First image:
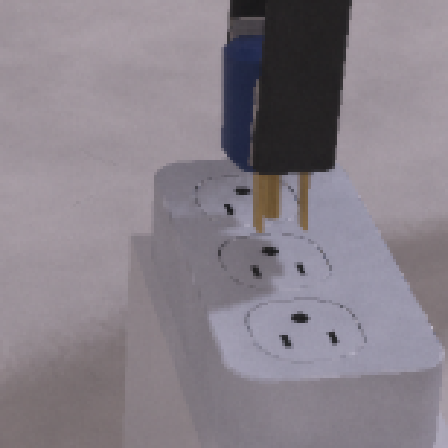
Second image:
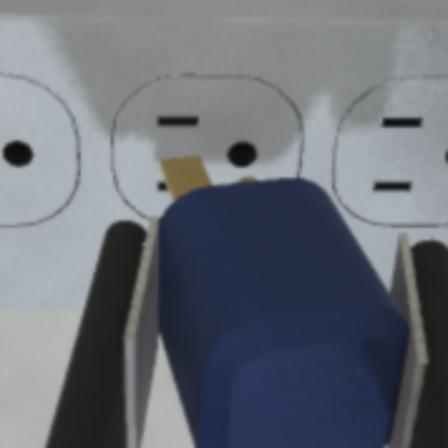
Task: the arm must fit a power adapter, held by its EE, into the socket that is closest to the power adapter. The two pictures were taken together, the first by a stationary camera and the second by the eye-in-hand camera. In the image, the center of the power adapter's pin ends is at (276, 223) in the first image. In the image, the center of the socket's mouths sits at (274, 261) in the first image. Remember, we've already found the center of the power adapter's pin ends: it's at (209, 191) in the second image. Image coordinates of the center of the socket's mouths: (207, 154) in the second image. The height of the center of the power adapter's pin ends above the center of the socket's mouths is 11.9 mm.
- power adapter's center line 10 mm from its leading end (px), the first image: (276, 189)
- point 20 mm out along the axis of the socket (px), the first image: (278, 197)
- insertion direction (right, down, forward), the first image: [-0.05, 0.92, 0.40]
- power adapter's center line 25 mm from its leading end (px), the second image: (252, 285)
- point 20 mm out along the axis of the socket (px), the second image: (213, 220)
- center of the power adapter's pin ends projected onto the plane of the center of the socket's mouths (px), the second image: (206, 153)
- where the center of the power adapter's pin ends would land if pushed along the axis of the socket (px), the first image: (274, 261)
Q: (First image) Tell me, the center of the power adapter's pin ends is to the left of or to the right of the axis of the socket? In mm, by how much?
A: 0.1 mm left
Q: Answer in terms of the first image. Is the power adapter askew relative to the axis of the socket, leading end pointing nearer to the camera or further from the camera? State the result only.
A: nearer
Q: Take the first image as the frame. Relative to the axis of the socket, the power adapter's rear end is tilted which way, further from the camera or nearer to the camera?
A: further
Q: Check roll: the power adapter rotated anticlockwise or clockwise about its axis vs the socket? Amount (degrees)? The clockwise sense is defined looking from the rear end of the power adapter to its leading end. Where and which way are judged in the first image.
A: 0 degrees
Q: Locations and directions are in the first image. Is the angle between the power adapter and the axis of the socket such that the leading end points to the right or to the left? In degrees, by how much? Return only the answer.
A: 2 degrees right
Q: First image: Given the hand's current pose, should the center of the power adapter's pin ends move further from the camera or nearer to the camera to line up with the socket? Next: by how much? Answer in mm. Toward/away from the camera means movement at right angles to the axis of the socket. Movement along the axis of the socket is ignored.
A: 0.2 mm further
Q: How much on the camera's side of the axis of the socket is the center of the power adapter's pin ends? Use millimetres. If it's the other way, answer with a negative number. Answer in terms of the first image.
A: +0.2
